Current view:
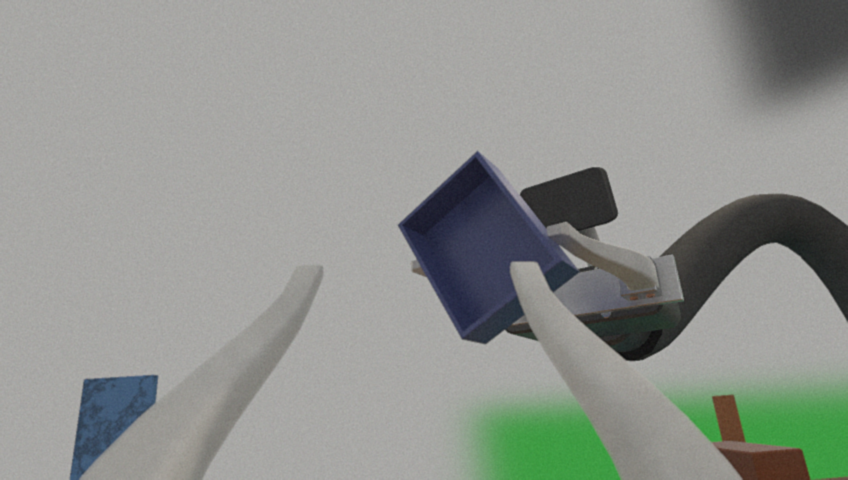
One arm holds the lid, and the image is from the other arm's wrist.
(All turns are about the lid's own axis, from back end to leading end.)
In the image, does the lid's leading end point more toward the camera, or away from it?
Toward
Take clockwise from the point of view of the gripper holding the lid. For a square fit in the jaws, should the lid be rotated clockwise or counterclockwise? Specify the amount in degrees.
Counterclockwise, 28°
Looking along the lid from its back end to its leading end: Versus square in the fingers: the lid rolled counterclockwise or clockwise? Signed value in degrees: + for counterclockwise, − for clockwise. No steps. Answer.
-28
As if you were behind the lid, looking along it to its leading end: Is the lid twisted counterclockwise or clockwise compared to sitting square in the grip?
Clockwise
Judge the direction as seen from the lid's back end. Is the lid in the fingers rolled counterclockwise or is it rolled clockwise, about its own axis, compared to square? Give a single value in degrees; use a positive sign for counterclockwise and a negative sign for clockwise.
-28
